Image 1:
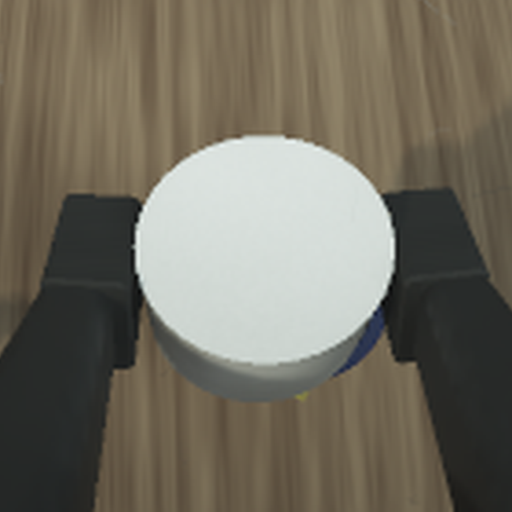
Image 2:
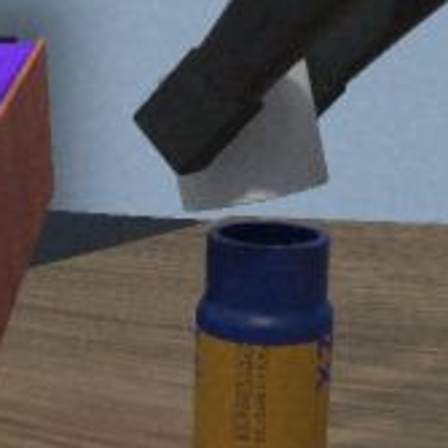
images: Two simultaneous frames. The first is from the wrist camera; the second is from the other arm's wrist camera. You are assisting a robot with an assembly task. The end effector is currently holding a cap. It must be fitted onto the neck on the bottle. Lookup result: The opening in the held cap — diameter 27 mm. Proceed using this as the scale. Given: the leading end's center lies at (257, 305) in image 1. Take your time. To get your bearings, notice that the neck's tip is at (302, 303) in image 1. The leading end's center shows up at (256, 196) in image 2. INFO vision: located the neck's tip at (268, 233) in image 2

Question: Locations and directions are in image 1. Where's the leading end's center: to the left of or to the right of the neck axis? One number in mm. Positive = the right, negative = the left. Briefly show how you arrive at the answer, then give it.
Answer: Leading end at (257, 305), neck at (302, 303)
Gap along the axis ≈ 9.1 mm
Pushed straight on, it lands at (254, 306)
Its miss has a component of 48.6 px to the left
Scale that way ≈ 6.73 px/mm
Offset = 48.6 / 6.73 = 7.2 mm
Final answer: -7.2
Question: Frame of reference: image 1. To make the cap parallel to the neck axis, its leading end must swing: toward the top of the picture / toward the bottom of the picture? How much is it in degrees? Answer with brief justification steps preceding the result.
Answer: Leading end at (257, 305)
20 mm back along its center line: (262, 263)
If it were straight, that would be at (265, 302)
The difference has a component of 39.8 px toward the top of the picture
At about 7.64 px/mm, that's 39.8 / 7.64 = 5.2 mm
Its tail end leans asin(5.2 / 20) = 15° that way, so its leading end points toward the bottom of the picture
Final answer: up, 15°
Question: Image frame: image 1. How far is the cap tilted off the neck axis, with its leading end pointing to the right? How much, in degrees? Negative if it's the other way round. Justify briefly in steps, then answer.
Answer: Leading end at (257, 305)
20 mm back along its center line: (262, 263)
If it were straight, that would be at (265, 302)
The difference has a component of 1.9 px to the left
At about 8.32 px/mm, that's 1.9 / 8.32 = 0.2 mm
Its tail end leans asin(0.2 / 20) = 1° that way, so its leading end points to the right
Final answer: +1
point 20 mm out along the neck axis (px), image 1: (317, 299)
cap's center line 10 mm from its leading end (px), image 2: (246, 147)
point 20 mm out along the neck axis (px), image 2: (272, 138)
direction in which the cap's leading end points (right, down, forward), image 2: [0.20, 0.98, -0.06]
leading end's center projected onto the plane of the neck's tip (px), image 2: (254, 240)
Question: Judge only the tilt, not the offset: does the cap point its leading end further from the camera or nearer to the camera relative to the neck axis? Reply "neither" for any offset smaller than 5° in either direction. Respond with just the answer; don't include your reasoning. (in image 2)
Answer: nearer
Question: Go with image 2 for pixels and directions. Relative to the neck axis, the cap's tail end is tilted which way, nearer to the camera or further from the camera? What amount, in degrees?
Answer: further, 6°
